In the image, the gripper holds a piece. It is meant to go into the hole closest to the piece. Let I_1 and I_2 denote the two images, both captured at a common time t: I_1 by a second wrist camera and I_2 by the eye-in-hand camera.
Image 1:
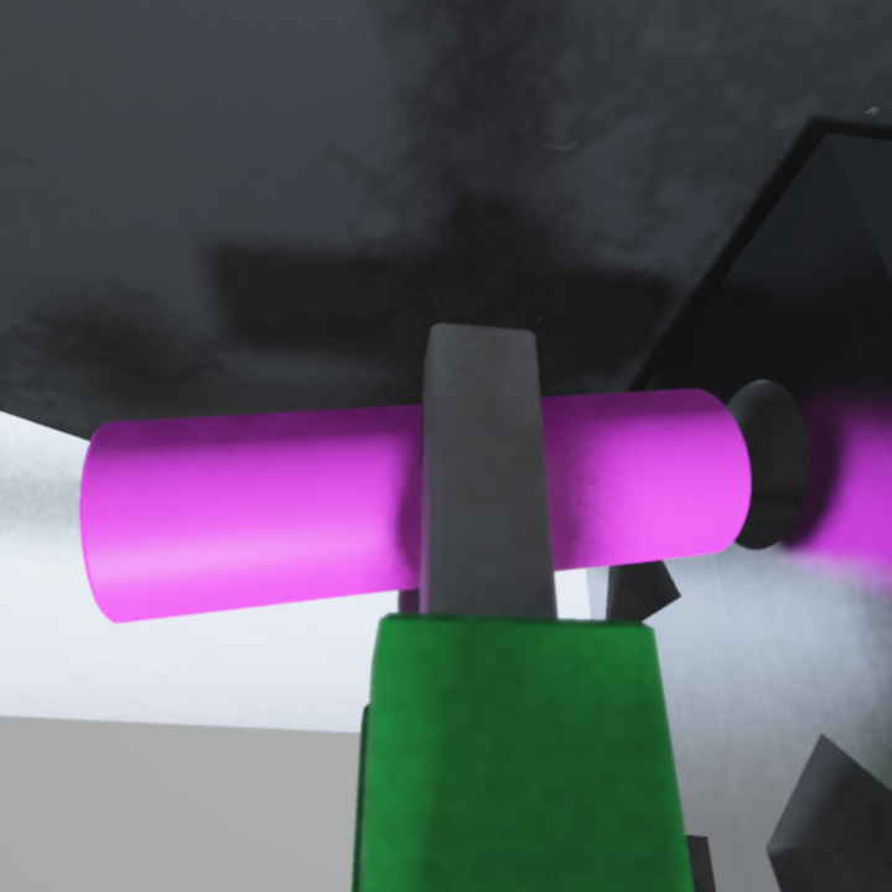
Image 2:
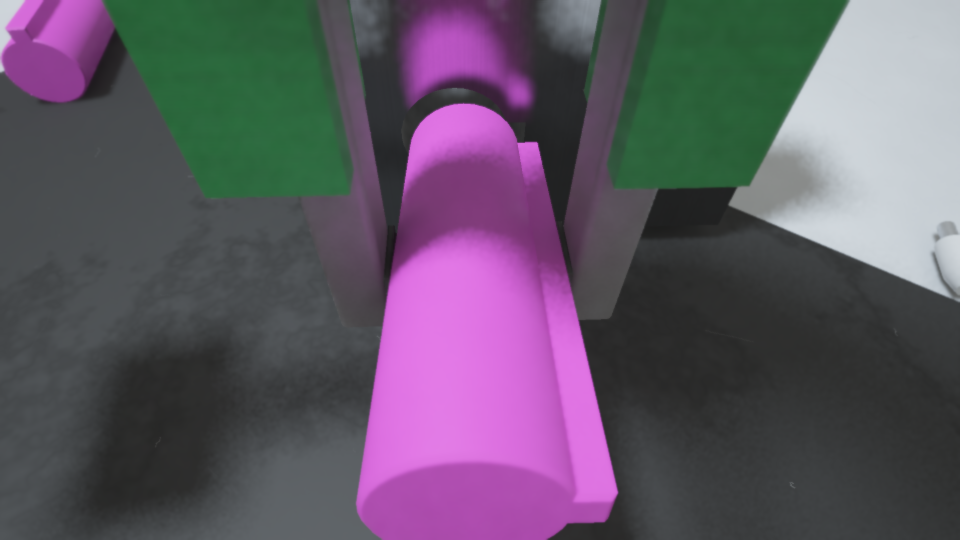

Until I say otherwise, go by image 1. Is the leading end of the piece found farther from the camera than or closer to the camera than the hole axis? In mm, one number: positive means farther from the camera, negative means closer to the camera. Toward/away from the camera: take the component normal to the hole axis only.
1.9
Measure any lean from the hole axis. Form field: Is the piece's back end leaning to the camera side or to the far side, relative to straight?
The back end leans 6° to the camera side.
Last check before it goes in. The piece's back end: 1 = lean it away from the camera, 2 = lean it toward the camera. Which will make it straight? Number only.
1
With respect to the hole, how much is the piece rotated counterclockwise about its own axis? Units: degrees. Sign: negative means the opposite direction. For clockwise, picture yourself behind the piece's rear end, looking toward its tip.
0
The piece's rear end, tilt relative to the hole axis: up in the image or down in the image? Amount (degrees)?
Down, 8°
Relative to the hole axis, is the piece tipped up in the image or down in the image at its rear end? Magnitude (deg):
Down, 8°
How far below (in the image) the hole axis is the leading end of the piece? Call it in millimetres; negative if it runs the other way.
1.7
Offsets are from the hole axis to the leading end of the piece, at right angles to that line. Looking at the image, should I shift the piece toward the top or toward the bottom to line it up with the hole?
Shift it toward the top of the image.
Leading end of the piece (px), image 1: [698, 470]
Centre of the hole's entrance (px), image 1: [753, 464]
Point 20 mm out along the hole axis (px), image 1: [651, 458]
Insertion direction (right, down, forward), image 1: [0.99, 0.06, 0.12]
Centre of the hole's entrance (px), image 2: [455, 135]
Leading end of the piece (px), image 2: [464, 154]
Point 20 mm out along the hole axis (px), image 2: [456, 180]
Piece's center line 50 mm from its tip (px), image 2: [465, 268]
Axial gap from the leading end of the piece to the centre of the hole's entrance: 9.7 mm
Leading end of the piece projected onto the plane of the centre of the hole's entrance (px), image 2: [463, 134]
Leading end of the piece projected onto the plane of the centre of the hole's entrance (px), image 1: [746, 473]
